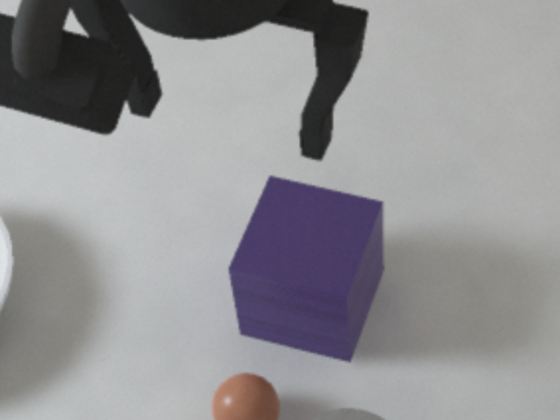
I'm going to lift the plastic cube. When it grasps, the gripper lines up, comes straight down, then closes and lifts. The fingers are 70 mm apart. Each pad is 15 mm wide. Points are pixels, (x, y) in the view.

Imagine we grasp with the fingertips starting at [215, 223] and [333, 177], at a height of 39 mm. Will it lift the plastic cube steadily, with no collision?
No
